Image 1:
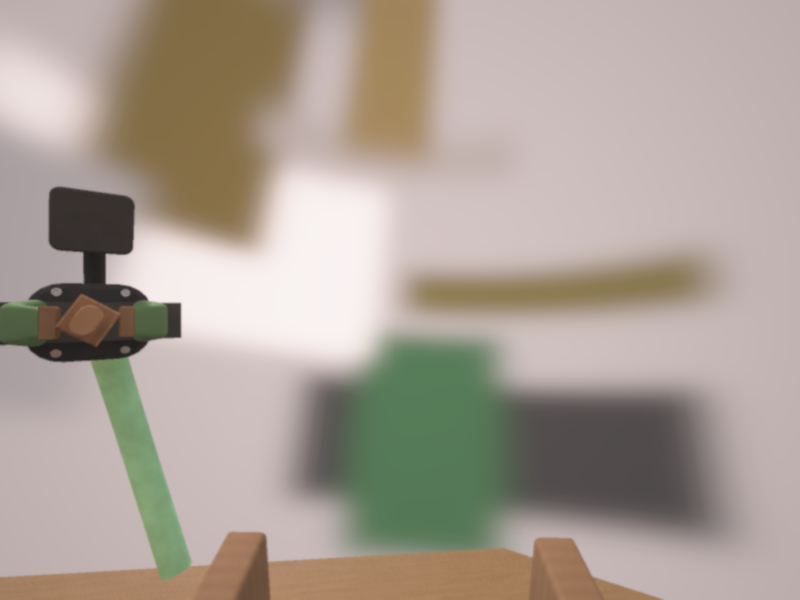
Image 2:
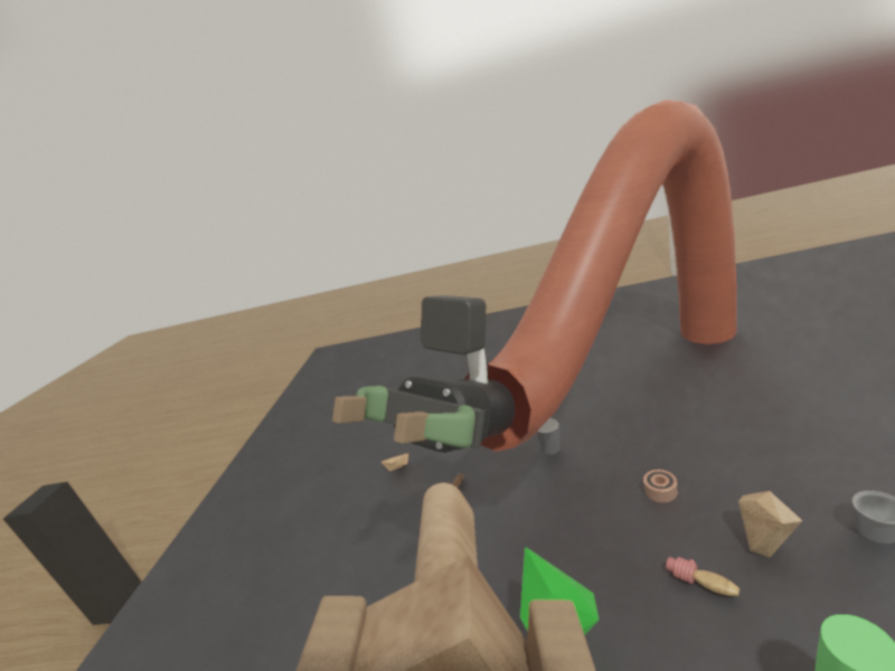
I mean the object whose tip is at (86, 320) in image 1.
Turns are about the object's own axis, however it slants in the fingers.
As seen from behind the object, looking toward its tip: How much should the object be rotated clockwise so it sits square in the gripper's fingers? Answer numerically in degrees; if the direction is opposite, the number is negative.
32
